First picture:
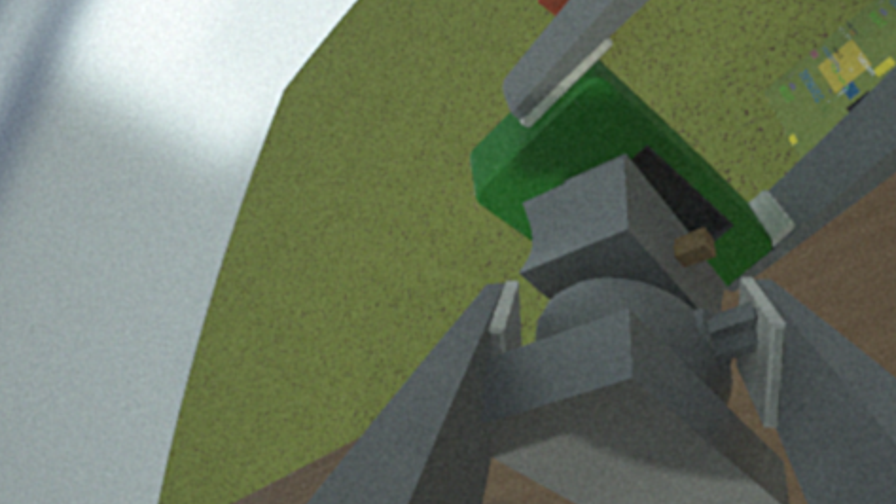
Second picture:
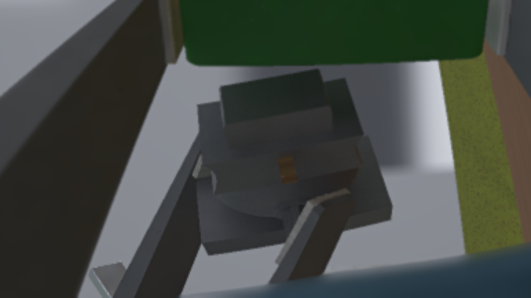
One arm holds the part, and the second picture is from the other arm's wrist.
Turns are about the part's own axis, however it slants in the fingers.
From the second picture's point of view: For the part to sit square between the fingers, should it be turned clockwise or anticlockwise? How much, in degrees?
31.2 degrees anticlockwise

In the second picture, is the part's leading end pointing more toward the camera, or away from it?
toward

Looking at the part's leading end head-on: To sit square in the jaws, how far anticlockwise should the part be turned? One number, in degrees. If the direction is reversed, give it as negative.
31.2
